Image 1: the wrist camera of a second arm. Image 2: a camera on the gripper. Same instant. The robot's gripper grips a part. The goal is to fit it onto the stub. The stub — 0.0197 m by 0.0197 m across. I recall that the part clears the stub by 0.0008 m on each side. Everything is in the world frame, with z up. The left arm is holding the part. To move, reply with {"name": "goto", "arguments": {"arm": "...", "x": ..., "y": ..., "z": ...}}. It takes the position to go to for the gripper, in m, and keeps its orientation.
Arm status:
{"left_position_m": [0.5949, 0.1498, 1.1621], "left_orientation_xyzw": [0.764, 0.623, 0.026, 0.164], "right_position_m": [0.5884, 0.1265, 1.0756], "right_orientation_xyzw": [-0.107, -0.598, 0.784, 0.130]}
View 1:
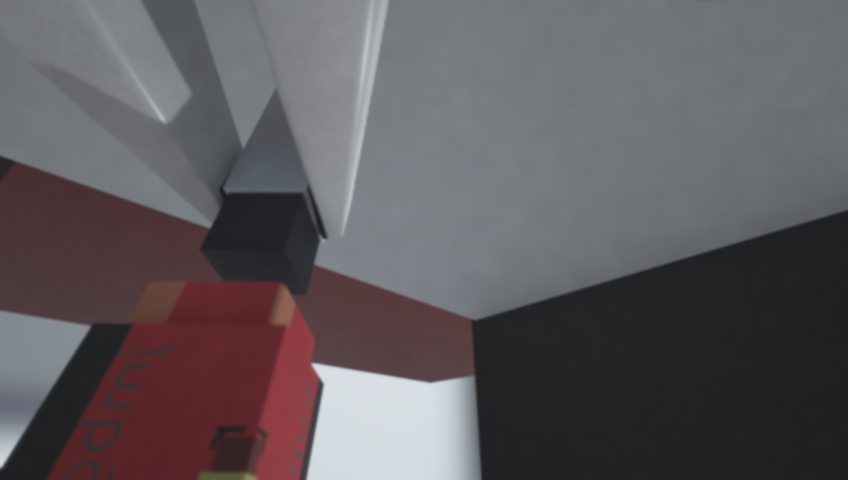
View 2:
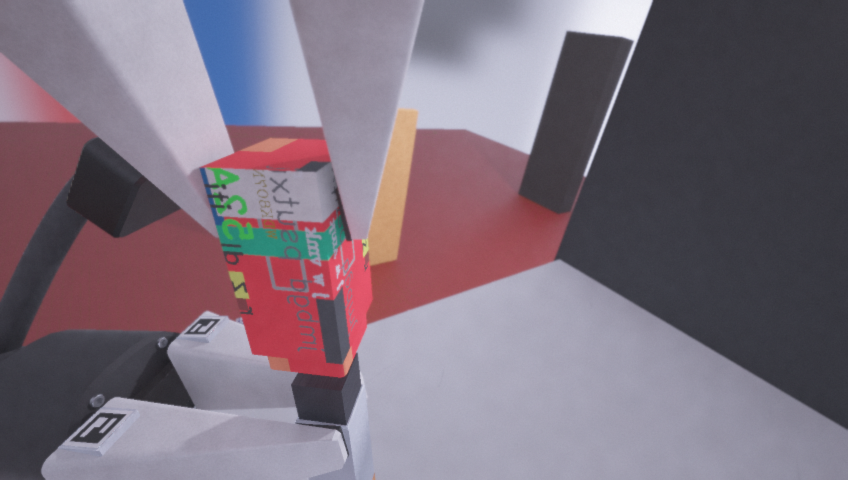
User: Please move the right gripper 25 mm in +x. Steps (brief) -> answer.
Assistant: Now at [0.5884, 0.1265, 1.0756]
Move by [0.0250, 0.0000, 0.0000]
x: 0.5884 + 0.0250 = 0.6134
y: 0.1265 + 0.0000 = 0.1265
z: 1.0756 + 0.0000 = 1.0756
=> {"name": "goto", "arguments": {"arm": "right", "x": 0.6134, "y": 0.1265, "z": 1.0756}}
